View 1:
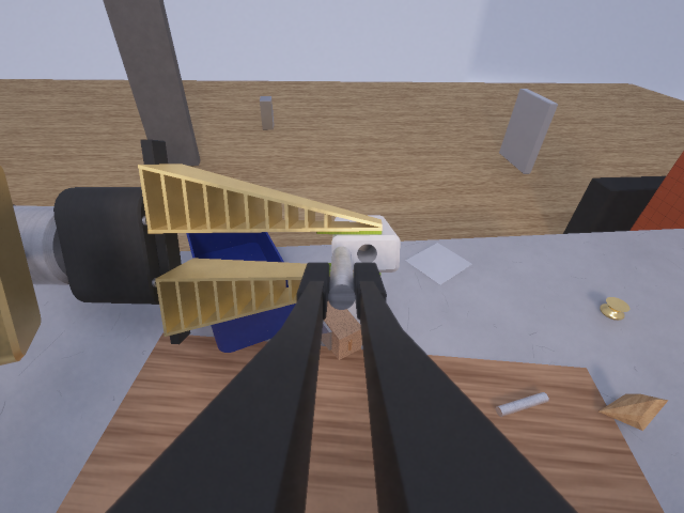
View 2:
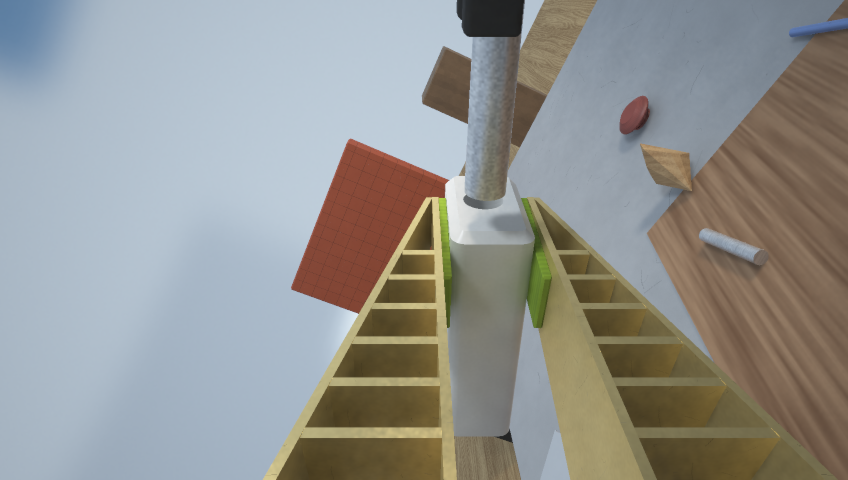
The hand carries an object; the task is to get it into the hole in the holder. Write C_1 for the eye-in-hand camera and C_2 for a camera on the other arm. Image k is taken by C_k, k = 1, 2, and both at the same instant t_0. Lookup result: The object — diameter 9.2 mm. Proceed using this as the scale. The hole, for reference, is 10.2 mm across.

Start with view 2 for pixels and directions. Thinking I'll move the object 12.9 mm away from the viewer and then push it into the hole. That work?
Yes. It's already straight, so go ahead.
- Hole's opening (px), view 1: [367, 253]
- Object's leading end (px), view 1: [341, 255]
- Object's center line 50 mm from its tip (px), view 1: [341, 294]
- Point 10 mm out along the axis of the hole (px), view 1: [368, 259]
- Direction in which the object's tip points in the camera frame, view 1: [0.00, -0.27, 0.96]
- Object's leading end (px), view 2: [484, 191]
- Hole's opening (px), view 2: [483, 199]
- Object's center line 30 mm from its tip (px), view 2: [495, 52]
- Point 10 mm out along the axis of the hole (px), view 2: [485, 163]
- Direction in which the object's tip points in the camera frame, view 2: [-0.01, 0.85, 0.52]
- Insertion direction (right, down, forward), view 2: [0.00, 0.85, 0.52]
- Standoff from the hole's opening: 8.6 mm
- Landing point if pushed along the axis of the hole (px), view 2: [482, 224]
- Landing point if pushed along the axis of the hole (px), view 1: [341, 251]
